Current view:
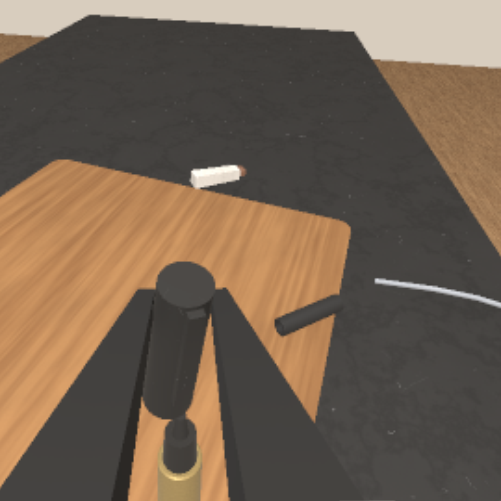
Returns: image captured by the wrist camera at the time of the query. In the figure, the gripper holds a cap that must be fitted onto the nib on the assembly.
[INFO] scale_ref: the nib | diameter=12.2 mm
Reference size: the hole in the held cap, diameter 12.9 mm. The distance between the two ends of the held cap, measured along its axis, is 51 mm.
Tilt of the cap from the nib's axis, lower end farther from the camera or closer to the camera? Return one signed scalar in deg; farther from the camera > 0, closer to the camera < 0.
7

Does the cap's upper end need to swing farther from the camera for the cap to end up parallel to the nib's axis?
yes

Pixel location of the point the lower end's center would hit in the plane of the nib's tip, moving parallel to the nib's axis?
[167, 417]

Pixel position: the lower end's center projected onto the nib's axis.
[181, 391]

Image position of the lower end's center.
[167, 394]

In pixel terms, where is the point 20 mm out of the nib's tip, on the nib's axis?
[181, 371]

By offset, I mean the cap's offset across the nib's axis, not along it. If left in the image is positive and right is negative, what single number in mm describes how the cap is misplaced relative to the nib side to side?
+4.4 mm

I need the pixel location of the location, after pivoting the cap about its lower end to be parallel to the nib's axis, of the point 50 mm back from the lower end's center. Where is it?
[168, 270]

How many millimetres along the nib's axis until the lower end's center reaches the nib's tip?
10.8 mm

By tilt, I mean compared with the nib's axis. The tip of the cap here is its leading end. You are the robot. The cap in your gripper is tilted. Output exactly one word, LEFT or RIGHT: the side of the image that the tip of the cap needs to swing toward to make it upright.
RIGHT

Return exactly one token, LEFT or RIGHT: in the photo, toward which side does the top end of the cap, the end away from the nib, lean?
RIGHT

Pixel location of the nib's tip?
[180, 415]

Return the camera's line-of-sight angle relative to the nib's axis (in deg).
37°
